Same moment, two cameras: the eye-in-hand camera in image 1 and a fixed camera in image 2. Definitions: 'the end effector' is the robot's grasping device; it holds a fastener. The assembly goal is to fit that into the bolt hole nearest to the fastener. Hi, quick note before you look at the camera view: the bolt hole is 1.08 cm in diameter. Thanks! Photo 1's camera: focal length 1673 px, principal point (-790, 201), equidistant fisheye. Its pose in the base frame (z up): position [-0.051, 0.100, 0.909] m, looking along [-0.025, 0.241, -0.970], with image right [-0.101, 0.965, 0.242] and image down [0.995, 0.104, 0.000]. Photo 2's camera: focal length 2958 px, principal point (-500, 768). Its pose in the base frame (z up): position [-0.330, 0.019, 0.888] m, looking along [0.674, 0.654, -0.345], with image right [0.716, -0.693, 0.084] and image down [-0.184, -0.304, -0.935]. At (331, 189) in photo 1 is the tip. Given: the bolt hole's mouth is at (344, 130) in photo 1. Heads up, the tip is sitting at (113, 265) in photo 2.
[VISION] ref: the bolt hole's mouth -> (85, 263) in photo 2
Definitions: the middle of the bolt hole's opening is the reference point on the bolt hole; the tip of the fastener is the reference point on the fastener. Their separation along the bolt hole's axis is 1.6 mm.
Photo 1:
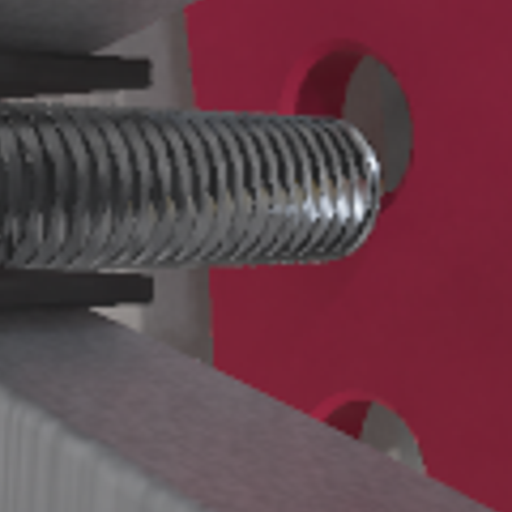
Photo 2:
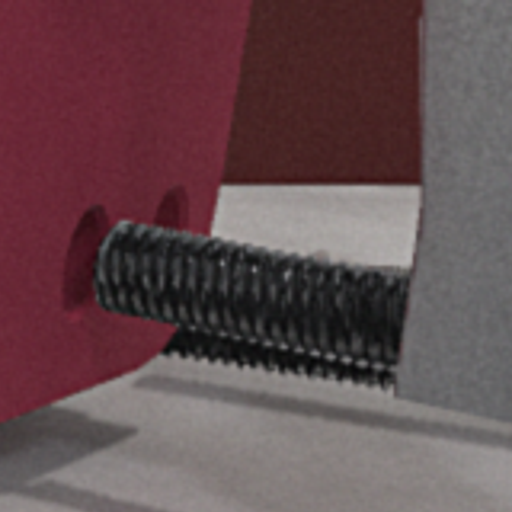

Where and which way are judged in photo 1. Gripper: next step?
Swing the fastener's tail end 7° down in the image, pivoting on its tip. Move the fastener 3.7 mm up in the image and 0.9 mm towards the camera. Then push it straight in.
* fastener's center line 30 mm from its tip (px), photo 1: (24, 187)
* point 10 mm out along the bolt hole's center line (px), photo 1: (257, 146)
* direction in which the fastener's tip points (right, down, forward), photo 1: [0.97, 0.00, 0.25]
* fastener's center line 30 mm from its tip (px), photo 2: (377, 318)
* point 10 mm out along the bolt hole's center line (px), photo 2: (175, 279)
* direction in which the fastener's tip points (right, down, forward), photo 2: [-0.76, -0.28, 0.58]
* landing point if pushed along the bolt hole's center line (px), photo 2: (98, 262)
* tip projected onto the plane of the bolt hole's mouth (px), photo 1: (344, 186)
